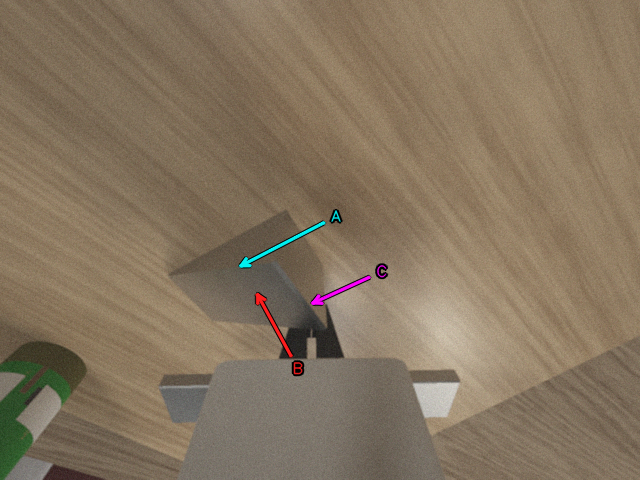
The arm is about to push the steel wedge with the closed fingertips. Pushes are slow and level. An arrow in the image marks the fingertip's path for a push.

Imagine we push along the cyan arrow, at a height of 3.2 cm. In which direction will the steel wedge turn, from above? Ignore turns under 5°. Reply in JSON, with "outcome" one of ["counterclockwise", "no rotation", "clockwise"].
{"outcome": "counterclockwise"}
